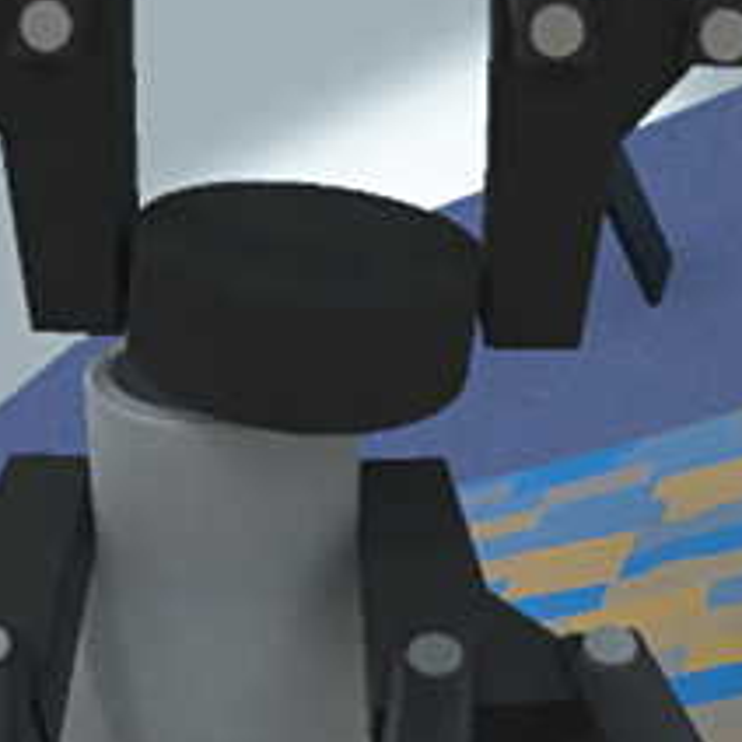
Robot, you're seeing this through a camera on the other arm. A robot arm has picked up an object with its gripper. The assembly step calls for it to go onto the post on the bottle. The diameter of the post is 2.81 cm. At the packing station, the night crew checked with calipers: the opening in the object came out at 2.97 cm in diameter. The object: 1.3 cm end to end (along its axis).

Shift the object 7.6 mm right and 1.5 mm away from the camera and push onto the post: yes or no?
No. That move goes the wrong way. Swing the object's back end 6° left and 4° away from the camera, pivoting on its leading end. Shift the object 7.6 mm left and 1.5 mm away from the camera. Then guide it straight on.
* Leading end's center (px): (297, 352)
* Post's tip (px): (222, 366)
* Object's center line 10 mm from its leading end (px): (308, 259)
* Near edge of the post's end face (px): (218, 423)
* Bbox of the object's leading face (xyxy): [126, 285, 467, 438]
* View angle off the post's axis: 67°
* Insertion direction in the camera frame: [0.00, 0.98, 0.21]
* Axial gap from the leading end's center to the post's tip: 2.1 mm
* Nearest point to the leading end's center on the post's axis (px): (222, 347)
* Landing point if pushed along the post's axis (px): (297, 371)
